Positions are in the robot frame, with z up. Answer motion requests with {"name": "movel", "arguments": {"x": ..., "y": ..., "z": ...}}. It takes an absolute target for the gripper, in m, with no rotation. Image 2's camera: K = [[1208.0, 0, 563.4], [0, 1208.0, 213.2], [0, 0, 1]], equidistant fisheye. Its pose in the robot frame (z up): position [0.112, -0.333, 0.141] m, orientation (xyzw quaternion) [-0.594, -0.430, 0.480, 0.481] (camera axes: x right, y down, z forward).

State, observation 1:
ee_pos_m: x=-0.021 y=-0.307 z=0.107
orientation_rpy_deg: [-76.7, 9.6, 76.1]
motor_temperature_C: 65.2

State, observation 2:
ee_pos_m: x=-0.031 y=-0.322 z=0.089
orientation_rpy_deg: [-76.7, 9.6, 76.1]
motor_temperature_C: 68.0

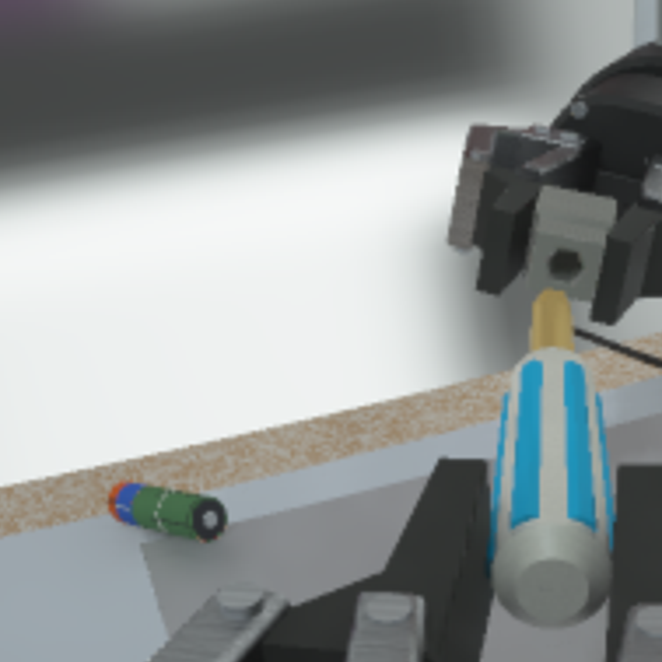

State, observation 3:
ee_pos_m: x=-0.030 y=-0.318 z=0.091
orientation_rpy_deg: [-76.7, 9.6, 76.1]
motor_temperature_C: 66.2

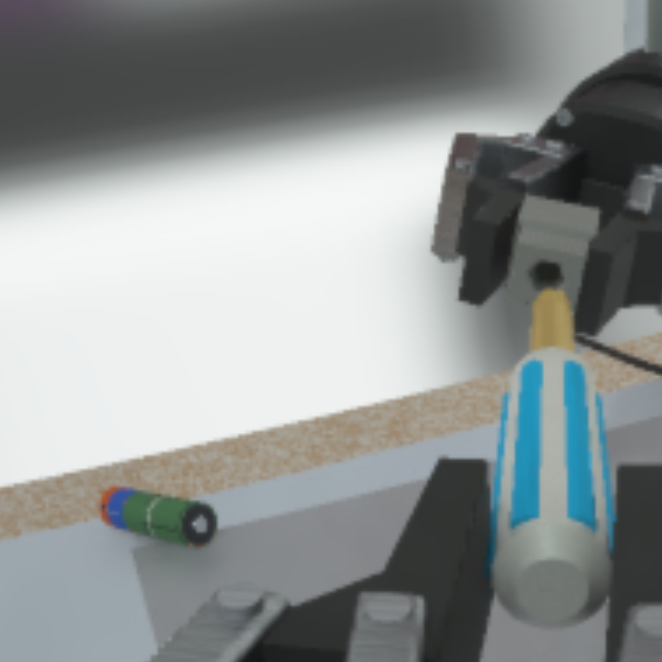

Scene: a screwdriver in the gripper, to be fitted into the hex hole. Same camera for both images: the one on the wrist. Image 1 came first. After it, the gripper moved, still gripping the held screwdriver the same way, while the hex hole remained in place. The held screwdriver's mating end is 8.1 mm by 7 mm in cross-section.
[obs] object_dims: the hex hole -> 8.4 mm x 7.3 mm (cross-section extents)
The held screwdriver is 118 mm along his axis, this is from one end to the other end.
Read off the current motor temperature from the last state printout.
66.2 C
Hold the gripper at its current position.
{"name": "movel", "arguments": {"x": -0.030, "y": -0.318, "z": 0.091}}
